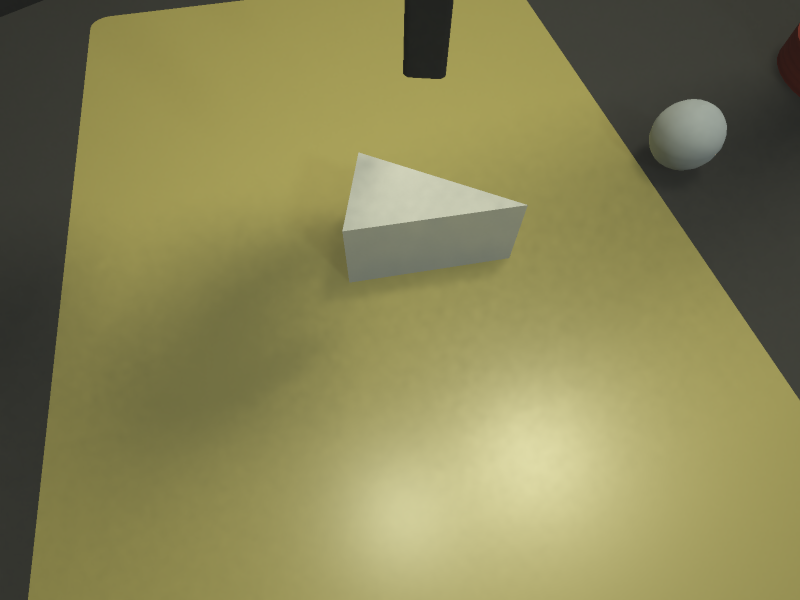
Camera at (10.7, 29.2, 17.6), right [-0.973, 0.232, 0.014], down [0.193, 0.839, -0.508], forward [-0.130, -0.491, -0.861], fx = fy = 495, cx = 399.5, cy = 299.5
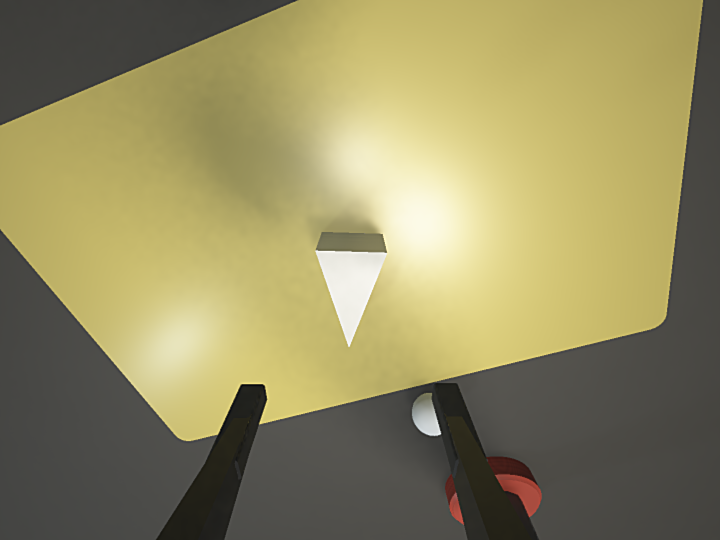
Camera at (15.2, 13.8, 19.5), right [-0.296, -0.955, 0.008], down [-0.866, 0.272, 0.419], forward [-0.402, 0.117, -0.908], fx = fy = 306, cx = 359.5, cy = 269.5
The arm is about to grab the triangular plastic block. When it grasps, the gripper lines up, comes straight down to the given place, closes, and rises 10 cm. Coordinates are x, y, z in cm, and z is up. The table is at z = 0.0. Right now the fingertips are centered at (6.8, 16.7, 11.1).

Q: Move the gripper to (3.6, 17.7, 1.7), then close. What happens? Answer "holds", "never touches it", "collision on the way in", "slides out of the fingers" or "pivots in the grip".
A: holds
